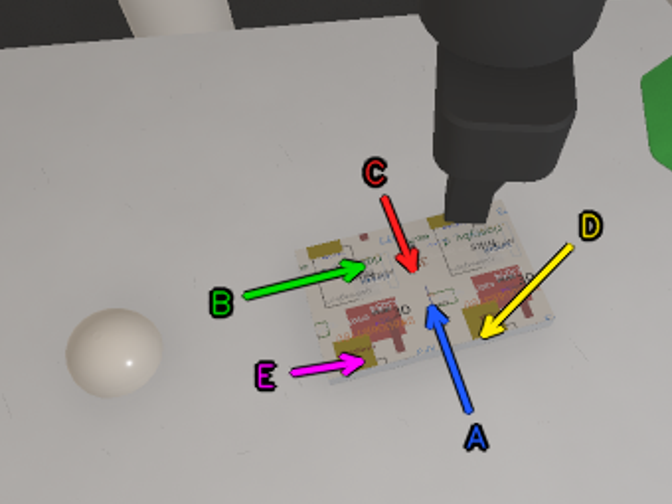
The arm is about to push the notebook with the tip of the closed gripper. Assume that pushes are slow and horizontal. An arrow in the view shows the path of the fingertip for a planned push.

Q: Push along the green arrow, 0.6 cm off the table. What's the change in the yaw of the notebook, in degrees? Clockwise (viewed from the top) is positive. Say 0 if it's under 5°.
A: 15

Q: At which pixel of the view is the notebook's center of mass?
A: (420, 287)

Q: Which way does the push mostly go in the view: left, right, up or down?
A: right
